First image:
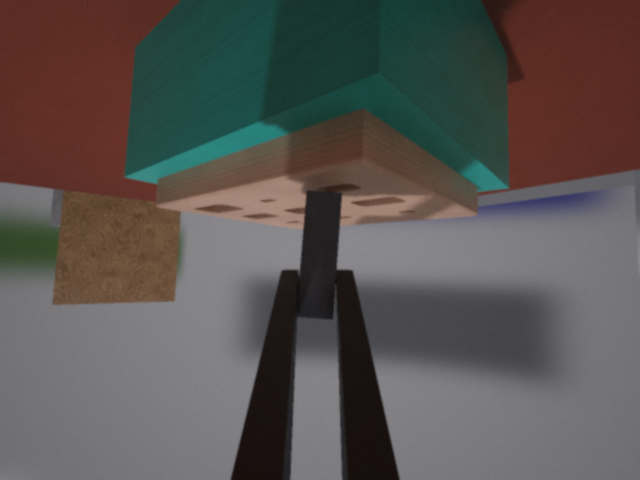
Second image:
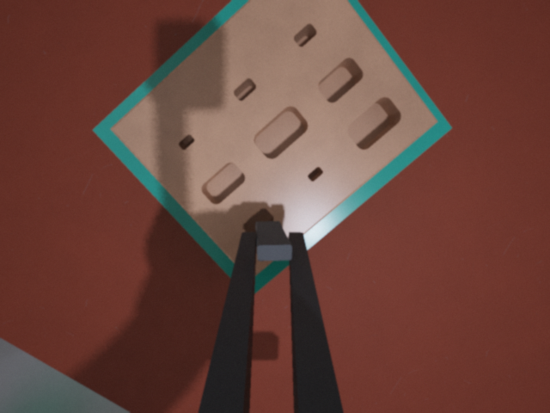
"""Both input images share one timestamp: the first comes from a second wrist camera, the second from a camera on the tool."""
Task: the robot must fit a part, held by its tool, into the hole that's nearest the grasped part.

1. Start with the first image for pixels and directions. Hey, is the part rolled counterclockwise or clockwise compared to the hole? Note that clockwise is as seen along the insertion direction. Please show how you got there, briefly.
Across its tip, its midline runs from (306, 192) to (341, 194)
Matched to the hole, that would run from (311, 195) to (338, 191)
So it's rolled about 41° clockwise
=> Clockwise
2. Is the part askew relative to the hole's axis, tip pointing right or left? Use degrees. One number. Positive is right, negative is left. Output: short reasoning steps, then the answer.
Tip at (324, 193)
30 mm back along its center line: (318, 267)
If it were straight, that would be at (321, 267)
The difference has a component of 3.5 px left
At about 2.52 px/mm, that's 3.5 / 2.52 = 1.4 mm
Its back end leans asin(1.4 / 30) = 3° that way, so its tip points right
=> 3
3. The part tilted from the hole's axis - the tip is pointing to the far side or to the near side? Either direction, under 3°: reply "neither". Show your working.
If it were straight, the part would be seen about 77° from end-on
It's seen about 76° from end-on
Its back end leans 77 - 76 = 1° to the near side, so its tip points to the far side
=> neither
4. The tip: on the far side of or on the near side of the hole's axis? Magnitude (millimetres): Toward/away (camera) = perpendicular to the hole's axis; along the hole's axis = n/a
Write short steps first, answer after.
Tip at (324, 193), hole at (338, 189)
Gap along the axis ≈ 2.3 mm
Pushed straight in, it lands at (324, 187)
Its miss has a component of 1.1 px to the near side
Scale that way ≈ 0.59 px/mm
Offset = 1.1 / 0.59 = 1.9 mm
=> 1.9 mm to the near side
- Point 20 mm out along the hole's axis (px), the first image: (336, 237)
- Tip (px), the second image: (268, 226)
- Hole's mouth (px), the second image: (258, 223)
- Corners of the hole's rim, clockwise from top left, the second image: (241, 226), (264, 206), (275, 219), (252, 239)
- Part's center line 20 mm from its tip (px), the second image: (270, 235)
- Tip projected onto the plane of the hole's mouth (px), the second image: (268, 226)
